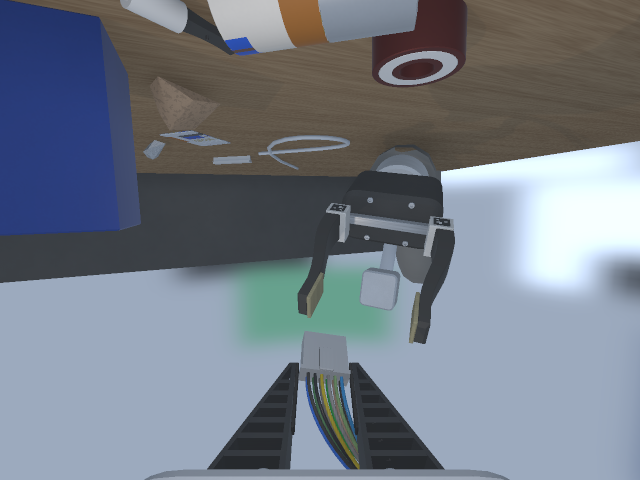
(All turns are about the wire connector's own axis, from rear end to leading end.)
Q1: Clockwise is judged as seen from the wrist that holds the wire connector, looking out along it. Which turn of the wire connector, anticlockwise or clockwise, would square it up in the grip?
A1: Anticlockwise
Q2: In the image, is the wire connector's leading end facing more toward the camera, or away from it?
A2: Away
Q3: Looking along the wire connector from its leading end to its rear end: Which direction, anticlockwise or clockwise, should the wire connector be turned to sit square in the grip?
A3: Clockwise
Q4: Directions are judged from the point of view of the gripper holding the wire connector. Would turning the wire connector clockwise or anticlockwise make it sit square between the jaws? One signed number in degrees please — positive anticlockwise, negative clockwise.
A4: 11
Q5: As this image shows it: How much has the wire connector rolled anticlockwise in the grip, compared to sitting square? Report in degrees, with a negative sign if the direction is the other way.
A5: -11
